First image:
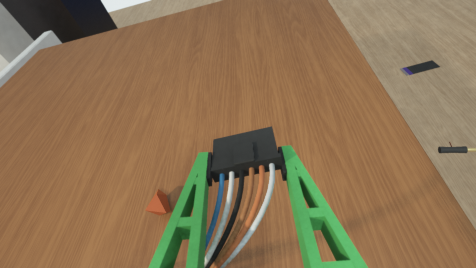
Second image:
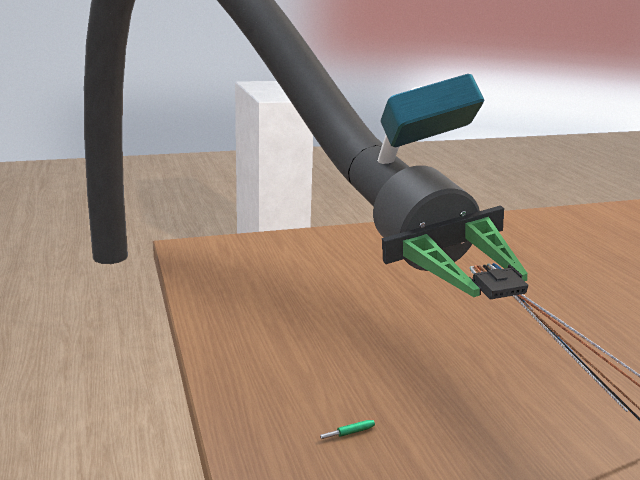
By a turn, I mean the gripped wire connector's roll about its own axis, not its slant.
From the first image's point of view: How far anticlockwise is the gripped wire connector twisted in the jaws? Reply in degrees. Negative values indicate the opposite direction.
+9.7

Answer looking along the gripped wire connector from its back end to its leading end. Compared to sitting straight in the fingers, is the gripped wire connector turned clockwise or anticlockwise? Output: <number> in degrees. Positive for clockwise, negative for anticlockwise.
-9.7
